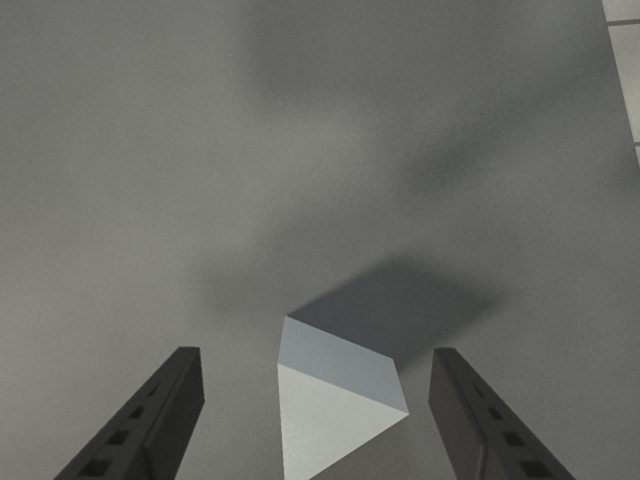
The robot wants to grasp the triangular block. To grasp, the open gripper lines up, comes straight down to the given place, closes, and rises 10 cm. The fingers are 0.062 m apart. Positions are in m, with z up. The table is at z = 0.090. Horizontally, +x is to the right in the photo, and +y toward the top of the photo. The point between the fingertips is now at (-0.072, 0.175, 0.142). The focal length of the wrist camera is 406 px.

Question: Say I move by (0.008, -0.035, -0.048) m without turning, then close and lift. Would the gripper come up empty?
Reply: No

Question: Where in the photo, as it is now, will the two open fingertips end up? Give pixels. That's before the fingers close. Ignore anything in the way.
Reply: (261, 374) and (412, 375)

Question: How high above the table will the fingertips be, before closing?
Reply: 0.004 m

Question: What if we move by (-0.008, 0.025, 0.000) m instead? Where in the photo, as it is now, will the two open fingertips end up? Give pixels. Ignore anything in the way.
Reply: (161, 292) and (405, 293)
